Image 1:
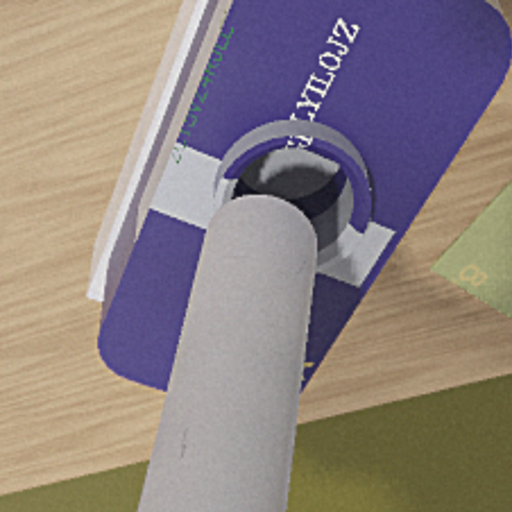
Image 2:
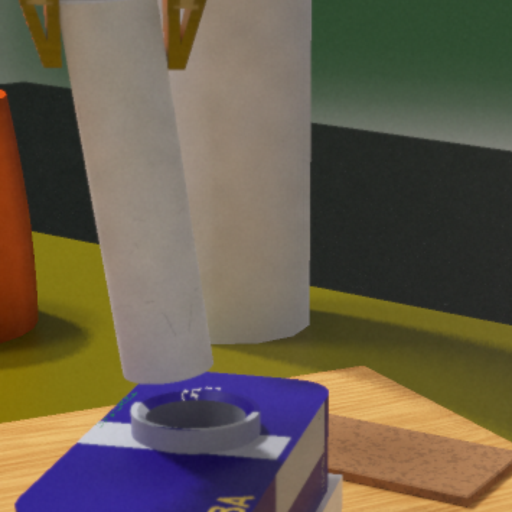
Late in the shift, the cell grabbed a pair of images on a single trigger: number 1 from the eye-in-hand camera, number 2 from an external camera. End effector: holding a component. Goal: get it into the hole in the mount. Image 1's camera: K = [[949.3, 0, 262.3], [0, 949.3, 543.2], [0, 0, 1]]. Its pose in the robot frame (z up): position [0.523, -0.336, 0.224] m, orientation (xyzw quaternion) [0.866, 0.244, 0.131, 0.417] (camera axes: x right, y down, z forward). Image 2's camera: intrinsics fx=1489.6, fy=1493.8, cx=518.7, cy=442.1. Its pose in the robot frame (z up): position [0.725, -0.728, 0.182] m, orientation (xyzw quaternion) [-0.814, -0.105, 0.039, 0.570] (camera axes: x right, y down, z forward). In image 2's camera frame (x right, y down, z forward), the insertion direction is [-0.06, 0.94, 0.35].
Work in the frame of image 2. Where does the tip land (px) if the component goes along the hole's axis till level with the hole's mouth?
[169, 410]

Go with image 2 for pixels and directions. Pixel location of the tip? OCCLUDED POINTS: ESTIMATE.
[168, 368]

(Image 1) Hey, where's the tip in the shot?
[261, 245]

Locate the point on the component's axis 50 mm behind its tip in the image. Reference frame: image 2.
[132, 153]

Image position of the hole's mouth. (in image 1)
[292, 211]

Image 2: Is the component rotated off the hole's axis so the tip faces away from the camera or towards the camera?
away

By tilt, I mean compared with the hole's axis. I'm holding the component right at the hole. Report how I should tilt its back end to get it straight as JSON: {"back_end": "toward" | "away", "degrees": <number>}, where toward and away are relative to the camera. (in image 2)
{"back_end": "away", "degrees": 2}

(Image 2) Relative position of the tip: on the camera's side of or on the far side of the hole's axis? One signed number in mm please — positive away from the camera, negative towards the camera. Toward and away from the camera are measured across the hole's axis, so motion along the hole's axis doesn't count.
-1.0

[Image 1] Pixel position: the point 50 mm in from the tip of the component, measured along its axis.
[225, 443]

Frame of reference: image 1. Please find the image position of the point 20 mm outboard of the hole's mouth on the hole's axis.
[297, 275]

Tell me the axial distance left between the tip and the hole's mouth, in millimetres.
10.5 mm

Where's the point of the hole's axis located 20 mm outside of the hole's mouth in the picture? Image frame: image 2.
[194, 327]

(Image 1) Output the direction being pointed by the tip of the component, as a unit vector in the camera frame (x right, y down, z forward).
[0.11, -0.79, 0.61]

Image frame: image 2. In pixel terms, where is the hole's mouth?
[195, 408]

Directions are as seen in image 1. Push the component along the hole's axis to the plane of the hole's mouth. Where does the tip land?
[260, 212]

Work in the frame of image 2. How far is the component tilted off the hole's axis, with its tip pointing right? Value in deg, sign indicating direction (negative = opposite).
7

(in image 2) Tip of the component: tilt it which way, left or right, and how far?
7° to the left
